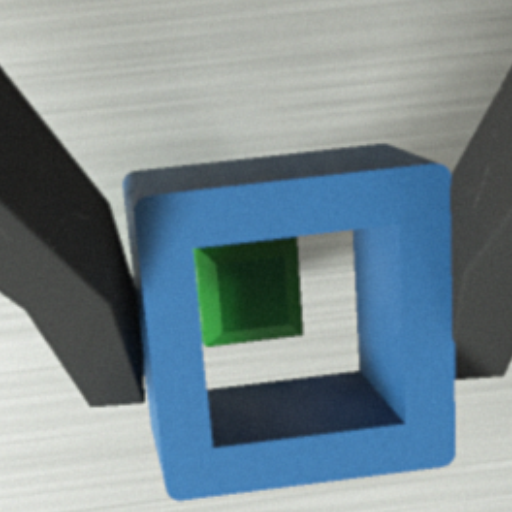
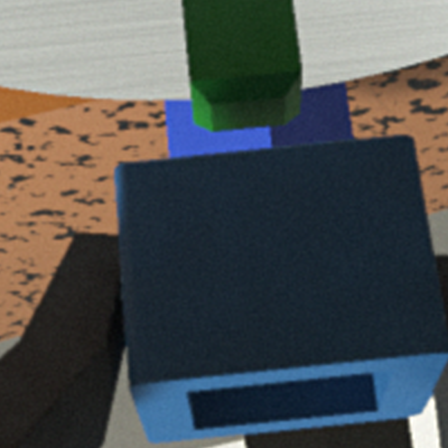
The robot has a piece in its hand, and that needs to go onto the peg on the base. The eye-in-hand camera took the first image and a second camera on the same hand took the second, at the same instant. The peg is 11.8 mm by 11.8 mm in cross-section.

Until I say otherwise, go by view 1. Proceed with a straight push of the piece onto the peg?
Yes. It's lined up and straight, so slide it straight on.

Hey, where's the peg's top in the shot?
(253, 295)

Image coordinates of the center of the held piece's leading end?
(269, 295)

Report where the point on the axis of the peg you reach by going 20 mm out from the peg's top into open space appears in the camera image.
(281, 334)

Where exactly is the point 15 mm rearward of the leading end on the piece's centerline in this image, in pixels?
(293, 326)

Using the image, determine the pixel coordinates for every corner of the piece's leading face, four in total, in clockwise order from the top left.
(120, 171), (395, 141), (403, 407), (152, 438)

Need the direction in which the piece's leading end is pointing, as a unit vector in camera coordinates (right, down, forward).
[-0.12, -0.40, 0.91]

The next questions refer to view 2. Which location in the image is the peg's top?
(248, 115)

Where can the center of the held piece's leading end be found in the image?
(263, 196)

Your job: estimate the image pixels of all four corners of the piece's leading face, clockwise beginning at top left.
(112, 162), (415, 131), (391, 225), (134, 251)

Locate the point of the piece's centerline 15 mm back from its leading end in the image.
(281, 343)

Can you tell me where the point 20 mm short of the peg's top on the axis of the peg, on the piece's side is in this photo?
(270, 300)

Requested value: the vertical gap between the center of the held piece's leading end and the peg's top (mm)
9.7

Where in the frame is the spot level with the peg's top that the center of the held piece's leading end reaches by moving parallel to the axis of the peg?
(253, 108)

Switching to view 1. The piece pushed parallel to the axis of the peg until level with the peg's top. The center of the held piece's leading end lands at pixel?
(256, 278)
